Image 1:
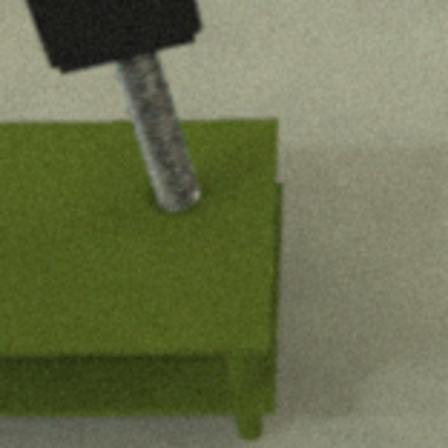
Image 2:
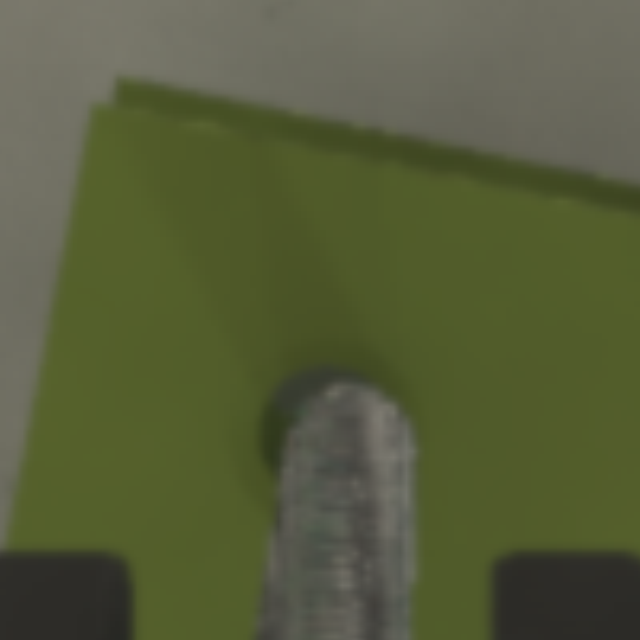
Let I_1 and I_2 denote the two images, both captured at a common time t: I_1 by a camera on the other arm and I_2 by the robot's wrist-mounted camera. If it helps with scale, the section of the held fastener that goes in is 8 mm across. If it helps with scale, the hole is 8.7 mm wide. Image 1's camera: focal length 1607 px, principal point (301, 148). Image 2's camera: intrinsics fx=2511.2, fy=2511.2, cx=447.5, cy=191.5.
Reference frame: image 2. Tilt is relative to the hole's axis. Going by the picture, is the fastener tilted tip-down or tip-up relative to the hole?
tip-up
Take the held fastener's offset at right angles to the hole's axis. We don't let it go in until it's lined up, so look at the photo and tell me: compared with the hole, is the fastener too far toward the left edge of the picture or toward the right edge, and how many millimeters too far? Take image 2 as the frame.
Toward the right edge, 1.5 mm
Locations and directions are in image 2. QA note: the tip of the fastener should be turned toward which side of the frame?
Left
